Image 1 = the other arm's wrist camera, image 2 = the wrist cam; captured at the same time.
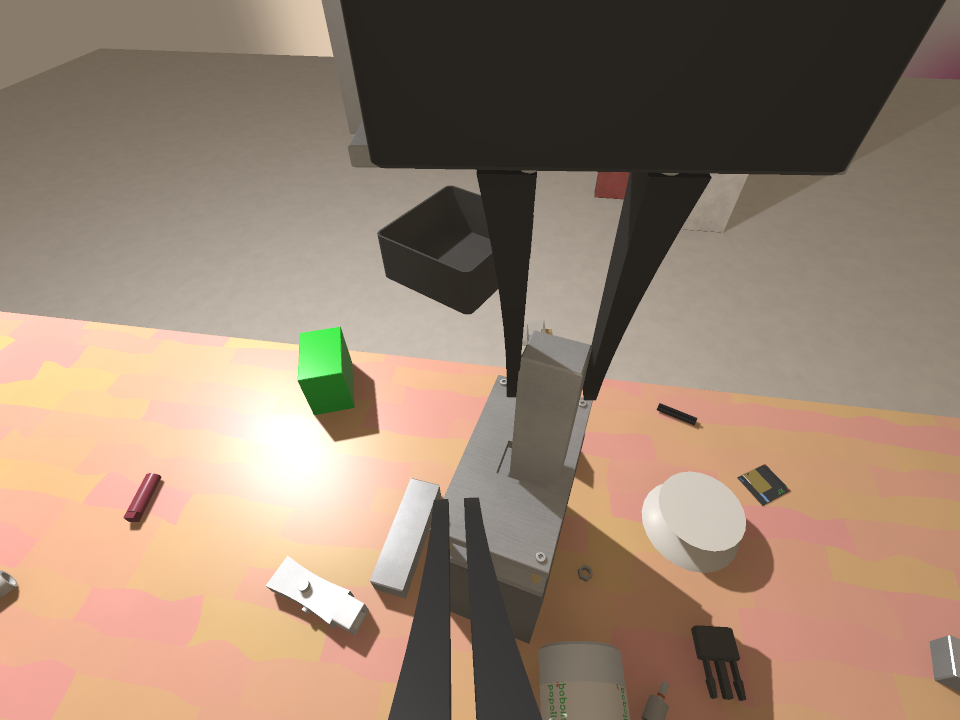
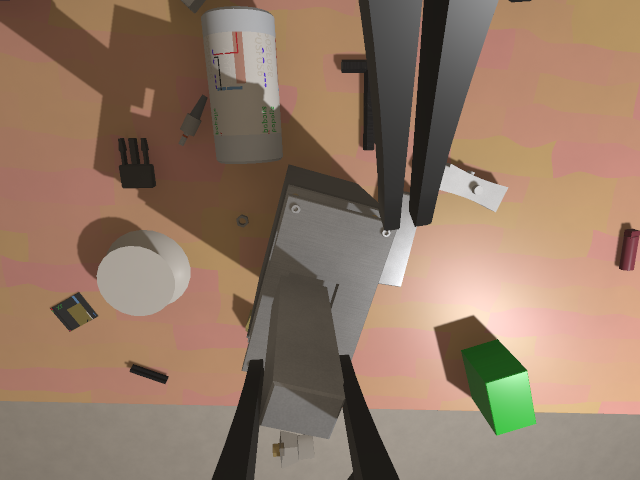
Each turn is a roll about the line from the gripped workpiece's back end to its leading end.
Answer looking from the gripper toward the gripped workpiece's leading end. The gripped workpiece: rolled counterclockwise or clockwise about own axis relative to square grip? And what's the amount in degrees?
Clockwise, 18.4°
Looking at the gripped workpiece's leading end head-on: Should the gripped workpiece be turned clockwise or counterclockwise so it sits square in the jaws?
Clockwise
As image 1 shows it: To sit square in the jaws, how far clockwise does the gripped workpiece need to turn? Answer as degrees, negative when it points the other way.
-18.4
